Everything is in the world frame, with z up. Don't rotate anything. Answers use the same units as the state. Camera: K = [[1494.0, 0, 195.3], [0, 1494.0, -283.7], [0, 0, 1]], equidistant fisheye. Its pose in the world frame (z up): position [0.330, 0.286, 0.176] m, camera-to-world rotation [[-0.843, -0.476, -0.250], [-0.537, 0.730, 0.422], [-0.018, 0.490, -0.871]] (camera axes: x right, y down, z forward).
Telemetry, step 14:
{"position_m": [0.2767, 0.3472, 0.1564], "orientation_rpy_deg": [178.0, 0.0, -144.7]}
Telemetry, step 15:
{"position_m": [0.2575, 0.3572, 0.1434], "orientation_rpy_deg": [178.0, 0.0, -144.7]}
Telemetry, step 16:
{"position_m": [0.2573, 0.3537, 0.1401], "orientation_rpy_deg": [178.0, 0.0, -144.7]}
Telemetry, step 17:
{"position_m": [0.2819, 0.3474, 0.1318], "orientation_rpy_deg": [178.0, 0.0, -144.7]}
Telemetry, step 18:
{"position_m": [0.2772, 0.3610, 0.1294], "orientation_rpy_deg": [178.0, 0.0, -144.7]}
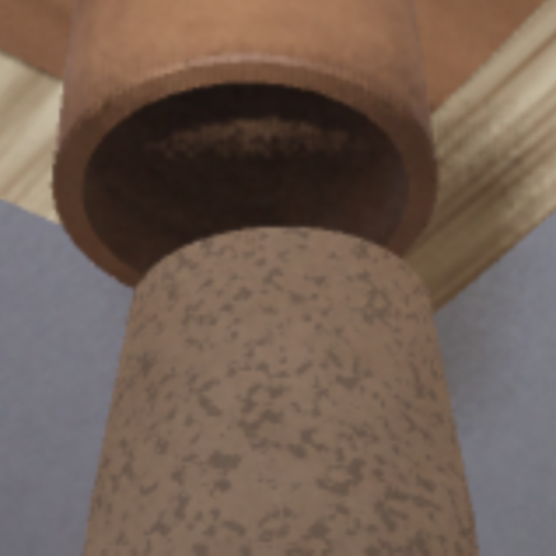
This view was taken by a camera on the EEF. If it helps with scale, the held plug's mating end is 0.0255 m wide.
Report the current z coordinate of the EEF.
0.1294 m

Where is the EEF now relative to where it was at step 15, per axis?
[0.0197, 0.0038, -0.0140]

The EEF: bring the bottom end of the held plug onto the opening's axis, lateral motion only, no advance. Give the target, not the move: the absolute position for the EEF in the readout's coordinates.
[0.2790, 0.3629, 0.1294]
